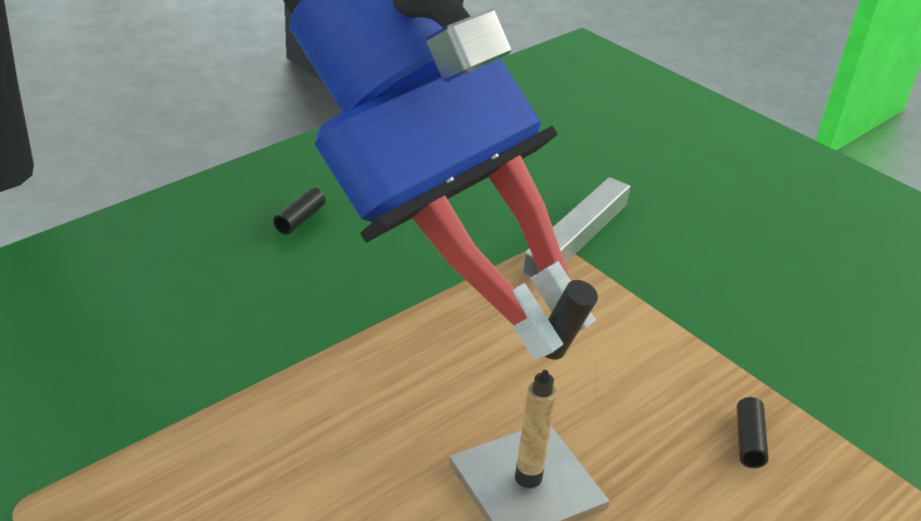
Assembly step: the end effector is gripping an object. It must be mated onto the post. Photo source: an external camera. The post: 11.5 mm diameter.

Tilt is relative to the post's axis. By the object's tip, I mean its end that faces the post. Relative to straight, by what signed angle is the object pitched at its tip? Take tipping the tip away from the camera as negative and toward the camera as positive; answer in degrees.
-6°
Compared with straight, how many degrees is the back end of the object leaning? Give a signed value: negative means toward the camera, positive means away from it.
-6°
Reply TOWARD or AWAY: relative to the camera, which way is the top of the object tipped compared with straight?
TOWARD
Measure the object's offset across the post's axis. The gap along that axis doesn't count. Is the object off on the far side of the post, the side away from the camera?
Yes
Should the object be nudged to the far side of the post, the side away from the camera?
No
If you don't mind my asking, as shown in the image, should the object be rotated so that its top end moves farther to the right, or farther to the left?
Its top end should move 15° farther to the left.
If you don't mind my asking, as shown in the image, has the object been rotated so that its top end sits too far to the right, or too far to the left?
Its top end sits 15° too far to the right.
